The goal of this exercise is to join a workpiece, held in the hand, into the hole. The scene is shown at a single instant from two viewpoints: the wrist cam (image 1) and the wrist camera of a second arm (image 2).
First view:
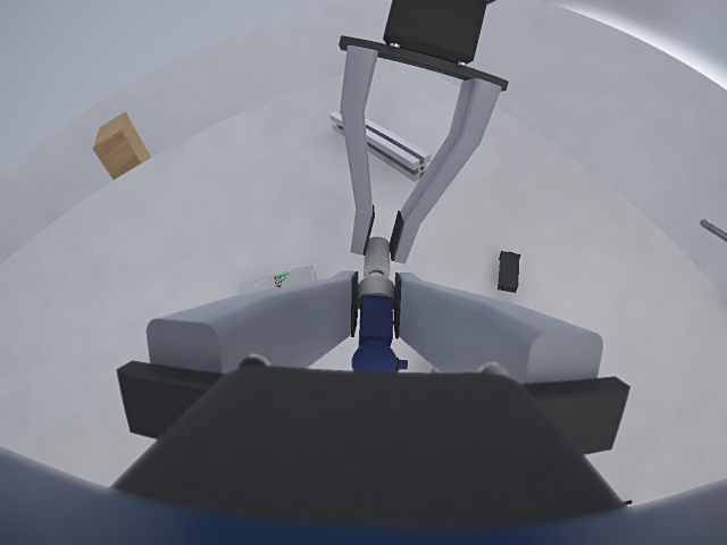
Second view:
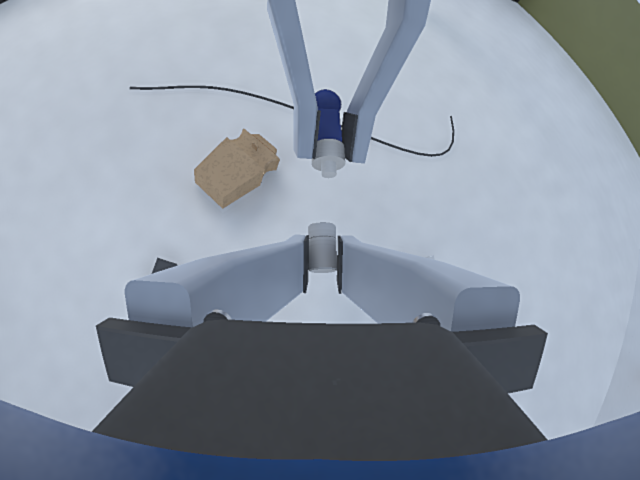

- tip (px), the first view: [376, 277]
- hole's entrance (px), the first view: [376, 275]
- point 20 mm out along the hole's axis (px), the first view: [375, 304]
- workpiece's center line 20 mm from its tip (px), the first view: [375, 312]
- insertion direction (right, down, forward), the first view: [0.05, -0.75, 0.66]
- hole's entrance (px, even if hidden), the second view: [321, 226]
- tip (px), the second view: [329, 175]
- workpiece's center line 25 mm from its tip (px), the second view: [326, 133]
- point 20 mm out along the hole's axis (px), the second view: [320, 191]
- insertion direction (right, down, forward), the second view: [0.03, 0.97, -0.24]
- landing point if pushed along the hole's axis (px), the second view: [330, 213]
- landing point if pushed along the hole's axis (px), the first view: [377, 248]
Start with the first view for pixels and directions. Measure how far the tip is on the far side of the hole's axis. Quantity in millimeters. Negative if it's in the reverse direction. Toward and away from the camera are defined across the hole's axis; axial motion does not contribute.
-20.4
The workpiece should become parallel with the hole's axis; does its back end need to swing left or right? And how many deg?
0°
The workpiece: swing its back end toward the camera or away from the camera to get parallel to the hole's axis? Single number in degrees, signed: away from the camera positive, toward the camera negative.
0
